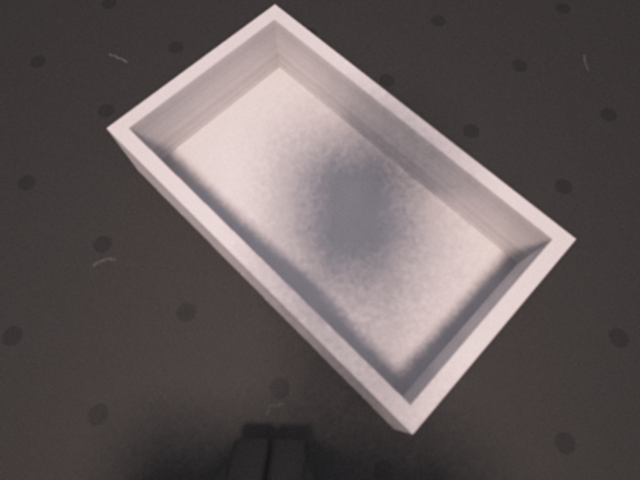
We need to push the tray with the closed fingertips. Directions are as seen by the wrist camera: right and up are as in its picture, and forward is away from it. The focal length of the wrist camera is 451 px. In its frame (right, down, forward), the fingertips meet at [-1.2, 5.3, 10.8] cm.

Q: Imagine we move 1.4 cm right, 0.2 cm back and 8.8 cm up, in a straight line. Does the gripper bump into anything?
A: Yes

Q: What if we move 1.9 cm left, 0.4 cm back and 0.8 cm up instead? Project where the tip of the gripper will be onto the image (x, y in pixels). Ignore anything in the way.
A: [188, 437]

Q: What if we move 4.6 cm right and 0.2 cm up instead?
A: [463, 452]

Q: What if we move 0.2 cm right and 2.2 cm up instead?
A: [281, 371]

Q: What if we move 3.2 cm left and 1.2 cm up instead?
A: [140, 412]
